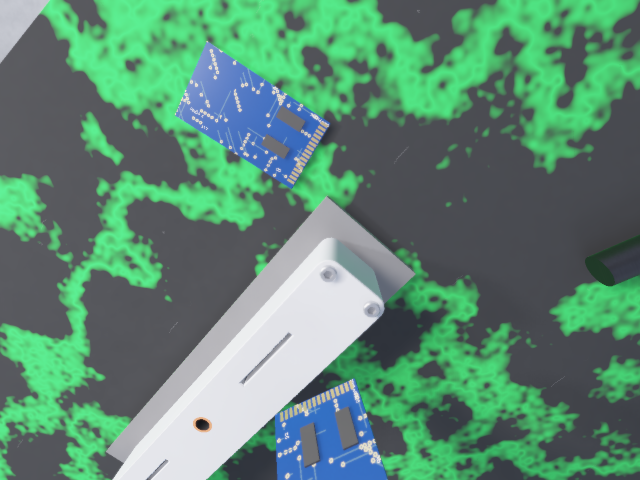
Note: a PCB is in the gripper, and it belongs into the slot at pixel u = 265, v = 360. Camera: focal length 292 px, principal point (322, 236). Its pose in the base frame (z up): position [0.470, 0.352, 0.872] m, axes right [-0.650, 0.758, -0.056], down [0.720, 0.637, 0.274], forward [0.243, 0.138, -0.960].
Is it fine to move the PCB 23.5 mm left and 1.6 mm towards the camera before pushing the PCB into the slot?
Not yet. Swing the PCB's tail end 16° left and 8° towards the camera, pivoting on its tip. Turn it 25° counterclockwise, as seen from its tail end. Then make that move, and guide it straight in.

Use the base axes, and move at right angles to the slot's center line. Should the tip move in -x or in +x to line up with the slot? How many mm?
+x, 9.8 mm

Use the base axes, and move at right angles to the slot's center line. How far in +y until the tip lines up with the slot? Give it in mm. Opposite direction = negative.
-21.5

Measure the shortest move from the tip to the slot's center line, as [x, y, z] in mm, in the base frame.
[9.8, -21.5, 0.0]

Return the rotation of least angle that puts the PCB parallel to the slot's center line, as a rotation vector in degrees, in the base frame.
[17, 1, 0]

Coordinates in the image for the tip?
(315, 397)

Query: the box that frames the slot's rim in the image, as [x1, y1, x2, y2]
[240, 333, 292, 385]

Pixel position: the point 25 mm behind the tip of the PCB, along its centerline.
(327, 469)

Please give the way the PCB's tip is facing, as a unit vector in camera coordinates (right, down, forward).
[-0.19, -0.44, 0.88]

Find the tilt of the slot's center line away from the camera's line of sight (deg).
41°

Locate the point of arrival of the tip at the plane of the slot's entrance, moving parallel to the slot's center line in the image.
(317, 374)
